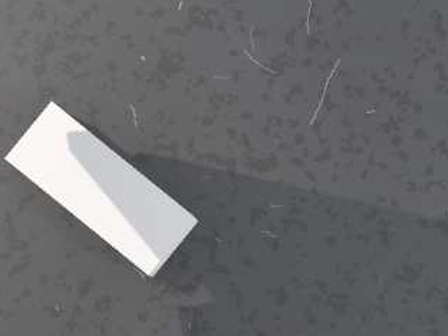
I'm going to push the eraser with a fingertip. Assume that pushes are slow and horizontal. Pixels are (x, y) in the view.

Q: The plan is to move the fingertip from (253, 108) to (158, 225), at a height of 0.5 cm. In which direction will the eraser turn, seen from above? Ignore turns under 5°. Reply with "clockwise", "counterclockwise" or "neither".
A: clockwise

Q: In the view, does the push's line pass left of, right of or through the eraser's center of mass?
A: Right of it

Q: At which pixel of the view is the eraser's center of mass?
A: (103, 190)

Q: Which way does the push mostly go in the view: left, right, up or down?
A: down
